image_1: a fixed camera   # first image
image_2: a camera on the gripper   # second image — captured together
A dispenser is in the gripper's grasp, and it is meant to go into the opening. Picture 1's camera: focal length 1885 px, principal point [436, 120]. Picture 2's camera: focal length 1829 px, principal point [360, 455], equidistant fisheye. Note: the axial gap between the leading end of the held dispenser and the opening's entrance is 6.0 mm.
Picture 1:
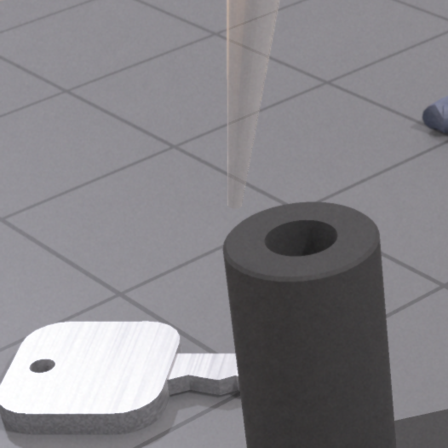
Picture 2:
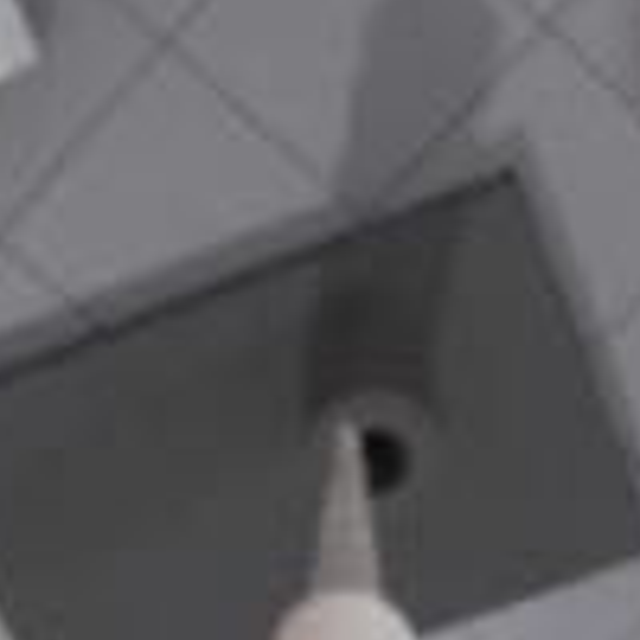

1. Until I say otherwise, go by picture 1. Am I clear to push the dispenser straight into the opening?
Not yet. Tilt the dispenser's back end 10 degrees left and 3 degrees away from the camera, pivoting on its tip. Shift the dispenser 7.0 mm right and 1.6 mm away from the camera. Then guide it straight in.
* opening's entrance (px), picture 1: [301, 237]
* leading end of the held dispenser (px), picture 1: [234, 205]
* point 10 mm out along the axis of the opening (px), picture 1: [293, 159]
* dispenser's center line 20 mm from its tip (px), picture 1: [249, 42]
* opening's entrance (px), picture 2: [374, 462]
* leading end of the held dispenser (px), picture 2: [348, 427]
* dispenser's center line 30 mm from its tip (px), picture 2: [346, 577]
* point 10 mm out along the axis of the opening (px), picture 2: [375, 493]
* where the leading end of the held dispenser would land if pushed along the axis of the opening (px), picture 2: [348, 410]
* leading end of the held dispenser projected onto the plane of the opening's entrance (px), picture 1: [240, 251]
